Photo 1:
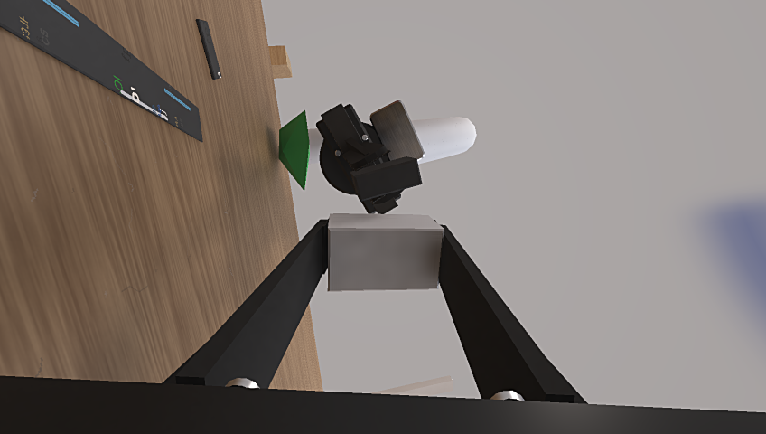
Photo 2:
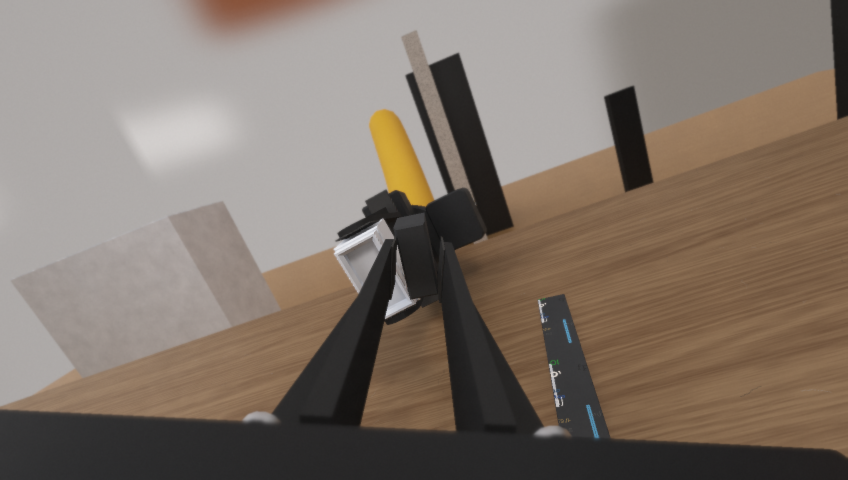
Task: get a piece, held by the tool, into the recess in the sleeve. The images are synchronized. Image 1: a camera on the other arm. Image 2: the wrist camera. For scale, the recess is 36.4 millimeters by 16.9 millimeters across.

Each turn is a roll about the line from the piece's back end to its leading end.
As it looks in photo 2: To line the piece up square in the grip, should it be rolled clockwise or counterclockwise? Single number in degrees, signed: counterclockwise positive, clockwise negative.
-15

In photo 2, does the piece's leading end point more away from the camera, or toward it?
Away

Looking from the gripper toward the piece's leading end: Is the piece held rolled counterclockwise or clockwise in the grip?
Counterclockwise

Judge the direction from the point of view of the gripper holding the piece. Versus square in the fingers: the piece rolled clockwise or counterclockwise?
Counterclockwise

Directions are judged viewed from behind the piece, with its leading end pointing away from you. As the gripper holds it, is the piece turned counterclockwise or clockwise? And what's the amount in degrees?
Counterclockwise, 15°
